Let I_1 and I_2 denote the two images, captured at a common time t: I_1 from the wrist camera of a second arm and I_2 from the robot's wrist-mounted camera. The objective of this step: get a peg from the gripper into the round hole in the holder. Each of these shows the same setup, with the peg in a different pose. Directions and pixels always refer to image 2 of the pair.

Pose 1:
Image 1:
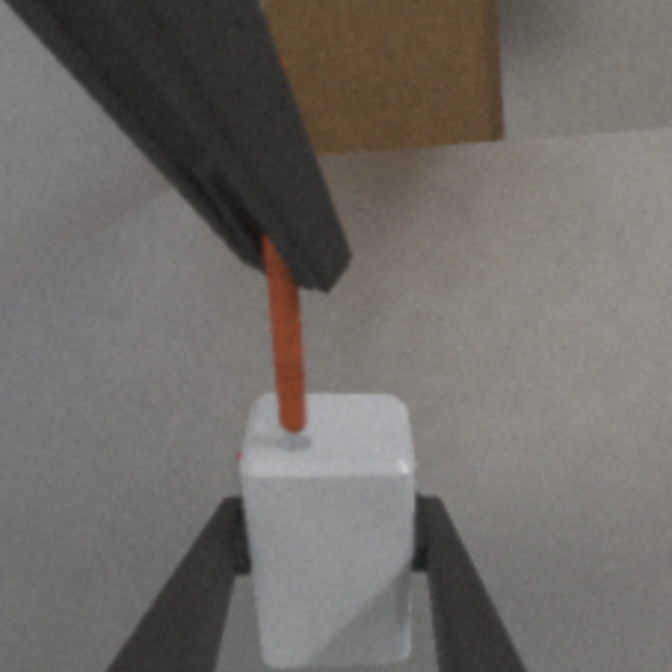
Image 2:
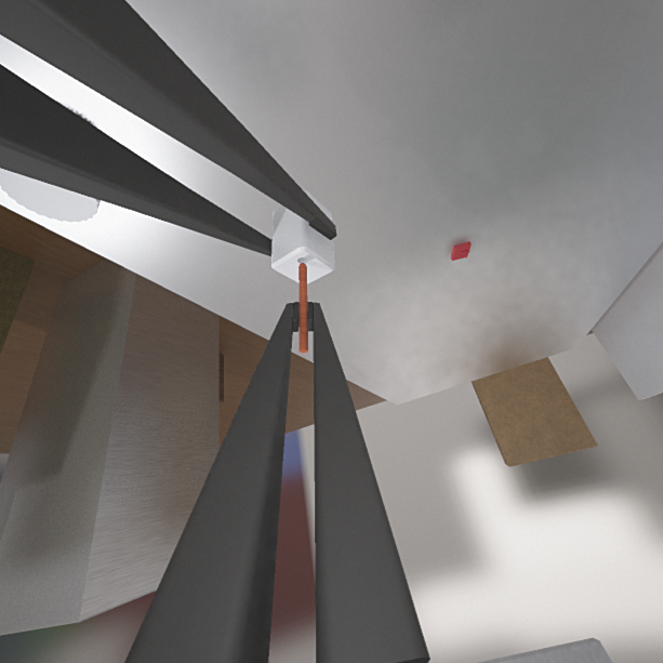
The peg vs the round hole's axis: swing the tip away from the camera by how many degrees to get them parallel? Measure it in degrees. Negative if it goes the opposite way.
0
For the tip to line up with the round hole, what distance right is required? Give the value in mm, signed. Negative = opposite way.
0.0
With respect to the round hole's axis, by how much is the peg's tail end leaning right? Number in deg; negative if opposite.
0
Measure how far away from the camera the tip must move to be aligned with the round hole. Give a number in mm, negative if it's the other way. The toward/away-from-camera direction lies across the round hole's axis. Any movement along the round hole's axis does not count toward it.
0.0
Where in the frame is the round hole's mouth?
(302, 260)

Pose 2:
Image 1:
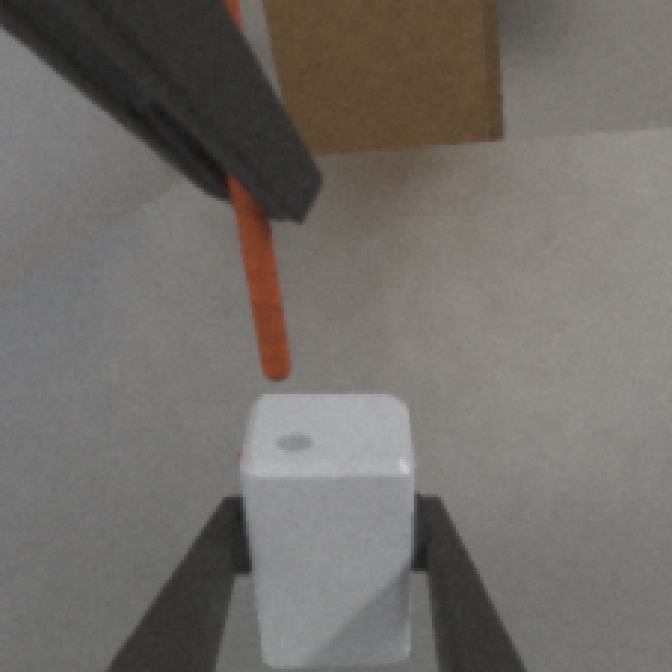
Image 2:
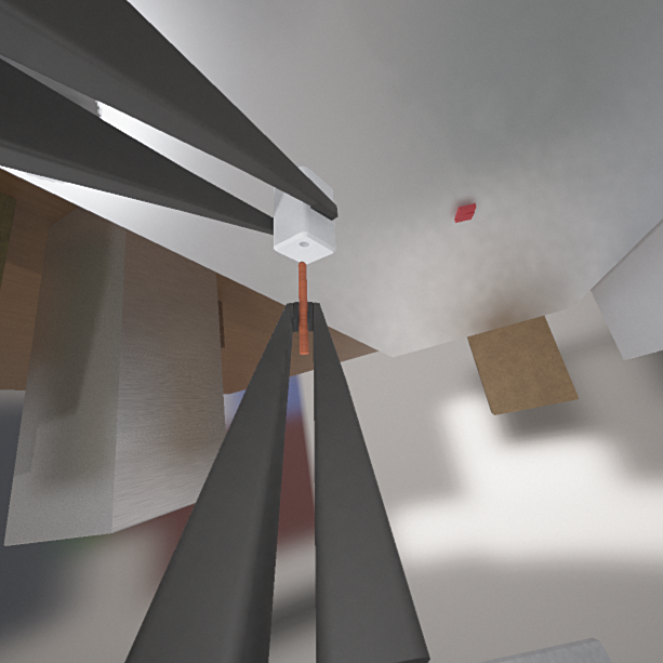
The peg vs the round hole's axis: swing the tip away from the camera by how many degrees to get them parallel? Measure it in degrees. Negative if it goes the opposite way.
-5
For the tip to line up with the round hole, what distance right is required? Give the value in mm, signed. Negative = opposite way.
1.2
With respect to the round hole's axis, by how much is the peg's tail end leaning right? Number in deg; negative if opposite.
0
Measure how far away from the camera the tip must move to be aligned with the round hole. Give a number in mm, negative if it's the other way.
3.1
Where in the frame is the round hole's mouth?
(304, 244)

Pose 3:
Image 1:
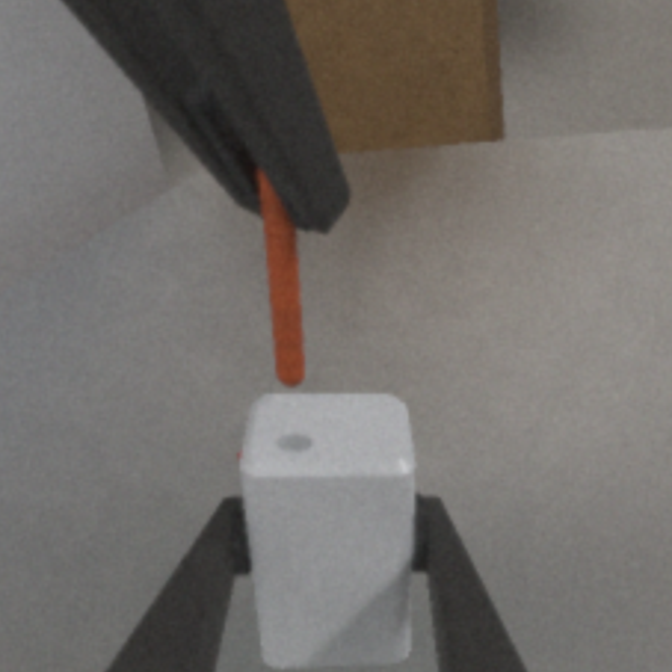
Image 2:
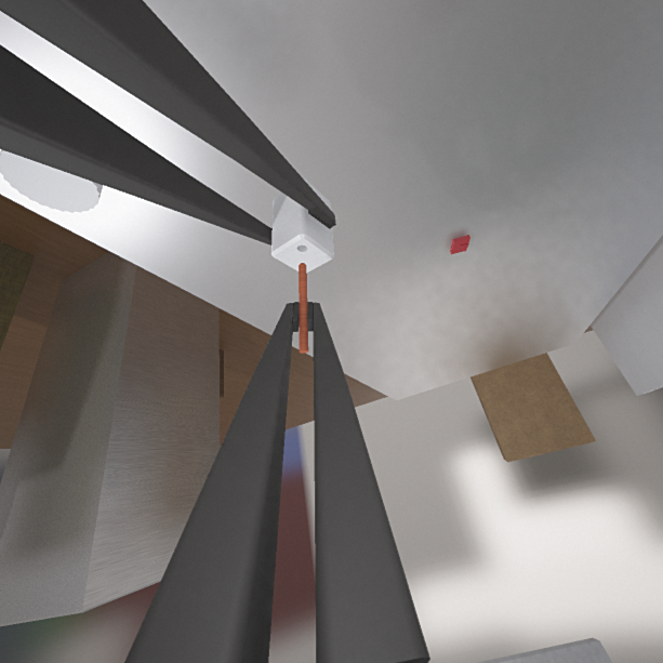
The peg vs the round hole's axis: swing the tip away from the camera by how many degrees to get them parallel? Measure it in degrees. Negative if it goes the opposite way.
0
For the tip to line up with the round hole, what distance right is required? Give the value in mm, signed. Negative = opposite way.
0.0
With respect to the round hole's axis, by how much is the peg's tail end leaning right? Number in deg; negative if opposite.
0
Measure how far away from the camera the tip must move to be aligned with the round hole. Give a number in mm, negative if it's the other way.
-0.2
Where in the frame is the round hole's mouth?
(302, 248)
